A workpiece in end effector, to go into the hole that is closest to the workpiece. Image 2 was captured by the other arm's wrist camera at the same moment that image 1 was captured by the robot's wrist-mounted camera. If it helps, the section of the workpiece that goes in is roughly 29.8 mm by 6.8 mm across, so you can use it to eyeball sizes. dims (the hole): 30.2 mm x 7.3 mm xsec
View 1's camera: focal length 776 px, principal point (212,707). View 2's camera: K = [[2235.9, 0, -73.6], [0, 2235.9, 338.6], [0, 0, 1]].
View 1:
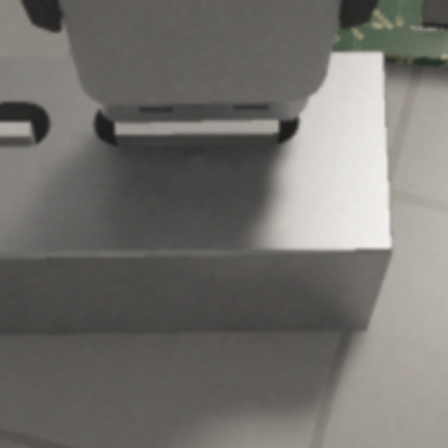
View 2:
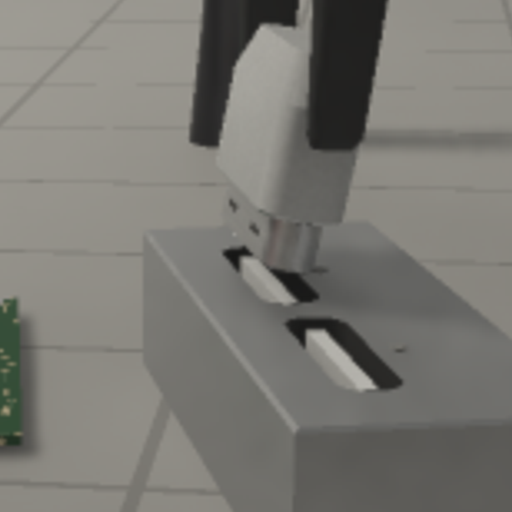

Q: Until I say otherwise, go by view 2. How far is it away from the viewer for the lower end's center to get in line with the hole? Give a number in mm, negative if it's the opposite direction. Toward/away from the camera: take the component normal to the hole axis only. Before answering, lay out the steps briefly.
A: View 2: lower end at (264,243), hole at (268,273)
View 1: lower end at (203,97), hole at (196,122)
Let g be the gap along the axis, d the offset away from view 2's camera, and s the offset to the right in view 2
s ≈ -0.6 mm
In view 2 it looks 3.8 mm out along the axis: 0.97 g + 0.24 d = 3.8
In view 1 it looks 1.0 mm across the axis (right is positive): 0.97 d - 0.23 s = 1.0
Solving: g = 3.7 mm, d = 0.9 mm
Answer: -0.9
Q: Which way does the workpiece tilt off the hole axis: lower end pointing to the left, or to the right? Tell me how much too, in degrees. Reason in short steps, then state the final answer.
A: Lower end at (264,243)
20 mm back along its center line: (297,89)
If it were straight, that would be at (267,87)
The difference has a component of 30.4 px to the right
At about 8.14 px/mm, that's 30.4 / 8.14 = 3.7 mm
Its top leans asin(3.7 / 20) = 11° that way, so its lower end points to the left
Answer: 11 deg left
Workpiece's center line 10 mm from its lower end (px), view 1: (202,42)
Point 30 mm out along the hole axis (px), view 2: (273,37)
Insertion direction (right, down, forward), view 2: [0.02, 0.96, 0.27]
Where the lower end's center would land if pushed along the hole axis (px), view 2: (264,271)
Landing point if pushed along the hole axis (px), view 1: (204,120)
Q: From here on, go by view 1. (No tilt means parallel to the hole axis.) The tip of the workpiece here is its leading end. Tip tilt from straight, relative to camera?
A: 11° away from the camera.
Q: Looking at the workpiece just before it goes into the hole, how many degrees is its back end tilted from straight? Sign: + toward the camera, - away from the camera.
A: +11°
